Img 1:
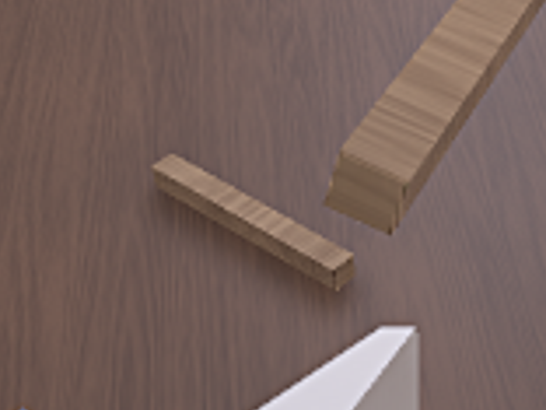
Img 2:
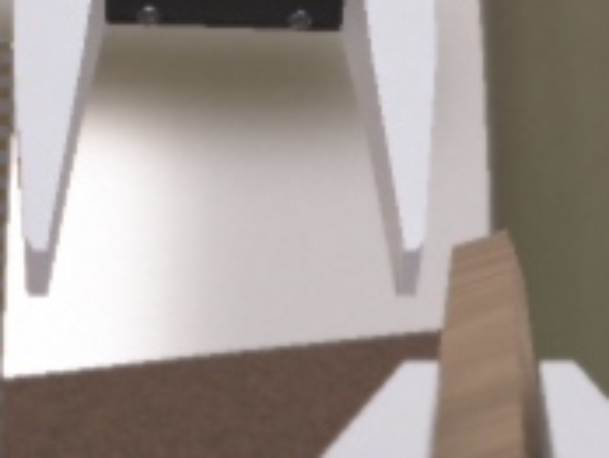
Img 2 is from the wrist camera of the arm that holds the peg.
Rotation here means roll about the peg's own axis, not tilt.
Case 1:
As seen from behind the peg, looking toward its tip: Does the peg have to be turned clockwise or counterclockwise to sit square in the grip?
Clockwise
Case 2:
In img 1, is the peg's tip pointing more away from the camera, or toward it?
Toward
